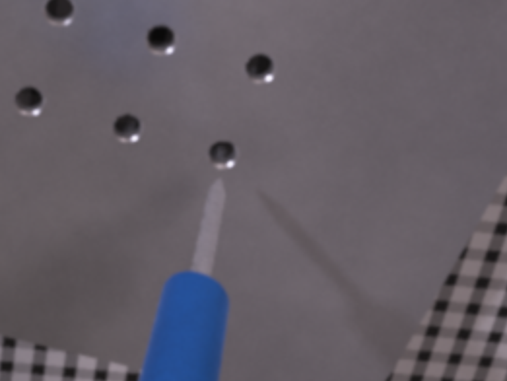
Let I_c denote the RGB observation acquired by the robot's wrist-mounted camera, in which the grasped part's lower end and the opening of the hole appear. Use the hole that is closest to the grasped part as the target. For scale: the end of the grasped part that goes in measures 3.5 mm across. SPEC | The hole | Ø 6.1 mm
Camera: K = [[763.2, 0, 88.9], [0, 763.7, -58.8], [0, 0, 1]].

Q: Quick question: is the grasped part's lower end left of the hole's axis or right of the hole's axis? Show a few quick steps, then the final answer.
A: Tip at (219, 178), hole at (222, 154)
Gap along the axis ≈ 8.8 mm
Pushed straight in, it lands at (213, 154)
Its miss has a component of 9.0 px left
Scale that way ≈ 4.47 px/mm
Offset = 9.0 / 4.47 = 2.0 mm
So: left

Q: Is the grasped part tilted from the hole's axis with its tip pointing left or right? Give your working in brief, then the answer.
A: Tip at (219, 178)
30 mm back along its center line: (199, 278)
If it were straight, that would be at (248, 282)
The difference has a component of 45.5 px left
At about 5.65 px/mm, that's 45.5 / 5.65 = 8.1 mm
Its rear end leans asin(8.1 / 30) = 16° that way, so its tip points right
So: right
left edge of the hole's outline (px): (209, 157)
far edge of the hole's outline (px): (225, 165)
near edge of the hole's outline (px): (219, 143)
